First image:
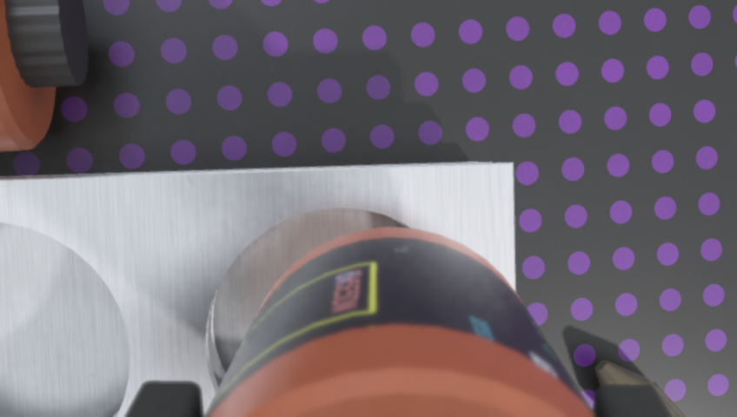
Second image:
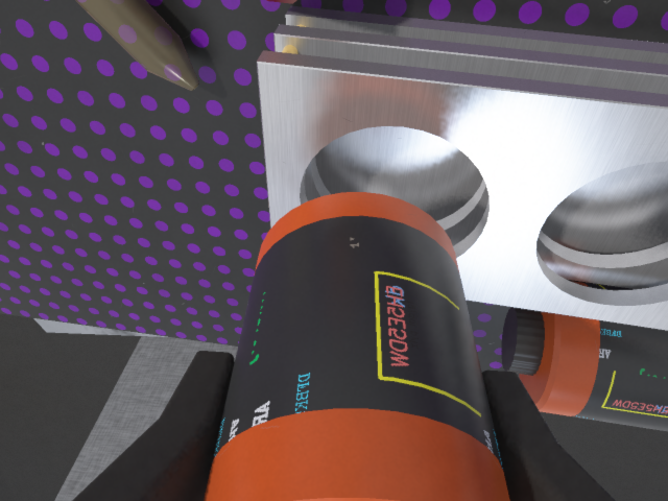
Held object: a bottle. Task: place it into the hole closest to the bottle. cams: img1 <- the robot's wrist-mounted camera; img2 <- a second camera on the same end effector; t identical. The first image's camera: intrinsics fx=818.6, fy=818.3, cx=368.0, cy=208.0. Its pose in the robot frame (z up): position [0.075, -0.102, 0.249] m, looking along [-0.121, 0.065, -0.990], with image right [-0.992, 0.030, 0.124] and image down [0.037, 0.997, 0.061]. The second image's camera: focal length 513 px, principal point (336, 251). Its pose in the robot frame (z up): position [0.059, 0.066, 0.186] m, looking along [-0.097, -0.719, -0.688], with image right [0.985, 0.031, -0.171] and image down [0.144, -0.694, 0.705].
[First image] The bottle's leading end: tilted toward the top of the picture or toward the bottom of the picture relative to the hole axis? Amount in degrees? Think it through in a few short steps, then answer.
Leading end at (391, 366)
20 mm back along its center line: (393, 403)
If it were straight, that would be at (407, 393)
The difference has a component of 10.0 px toward the bottom of the picture
At about 5.1 px/mm, that's 10.0 / 5.1 = 2.0 mm
Its back end leans asin(2.0 / 20) = 6° that way, so its leading end points toward the top of the picture
Final answer: 6 degrees up
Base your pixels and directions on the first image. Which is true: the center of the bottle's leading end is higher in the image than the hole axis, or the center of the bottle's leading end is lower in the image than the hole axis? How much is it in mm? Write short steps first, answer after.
Leading end at (391, 366), hole at (341, 341)
Gap along the axis ≈ 30.9 mm
Pushed straight in, it lands at (373, 336)
Its miss has a component of 4.0 px toward the top of the picture
Scale that way ≈ 3.89 px/mm
Offset = 4.0 / 3.89 = 1.0 mm
Final answer: 1.0 mm higher
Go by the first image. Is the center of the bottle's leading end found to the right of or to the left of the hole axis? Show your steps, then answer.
Leading end at (391, 366), hole at (341, 341)
Gap along the axis ≈ 30.9 mm
Pushed straight in, it lands at (373, 336)
Its miss has a component of 32.3 px to the right
Scale that way ≈ 3.92 px/mm
Offset = 32.3 / 3.92 = 8.2 mm
Final answer: right
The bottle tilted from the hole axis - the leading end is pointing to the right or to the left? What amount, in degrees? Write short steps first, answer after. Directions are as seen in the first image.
Leading end at (391, 366)
20 mm back along its center line: (393, 403)
If it were straight, that would be at (407, 393)
The difference has a component of 13.7 px to the left
At about 5.12 px/mm, that's 13.7 / 5.12 = 2.7 mm
Its back end leans asin(2.7 / 20) = 8° that way, so its leading end points to the right
Final answer: 8 degrees right
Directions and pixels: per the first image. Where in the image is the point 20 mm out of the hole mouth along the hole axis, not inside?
(349, 360)
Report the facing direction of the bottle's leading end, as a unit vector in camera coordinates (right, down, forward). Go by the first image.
[0.01, -0.16, 0.99]
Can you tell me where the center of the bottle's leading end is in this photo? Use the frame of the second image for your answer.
(356, 269)
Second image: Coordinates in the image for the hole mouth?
(391, 208)
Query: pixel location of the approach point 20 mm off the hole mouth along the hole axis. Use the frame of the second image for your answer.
(385, 247)
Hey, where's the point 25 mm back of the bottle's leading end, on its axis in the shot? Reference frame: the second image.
(356, 329)
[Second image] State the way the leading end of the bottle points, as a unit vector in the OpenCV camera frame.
[0.03, -0.65, 0.76]
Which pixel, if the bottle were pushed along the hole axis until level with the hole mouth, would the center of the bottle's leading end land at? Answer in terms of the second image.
(368, 207)
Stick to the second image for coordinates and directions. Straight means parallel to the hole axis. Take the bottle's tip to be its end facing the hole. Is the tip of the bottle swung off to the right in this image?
No.
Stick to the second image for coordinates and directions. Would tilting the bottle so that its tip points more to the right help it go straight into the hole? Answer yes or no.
yes
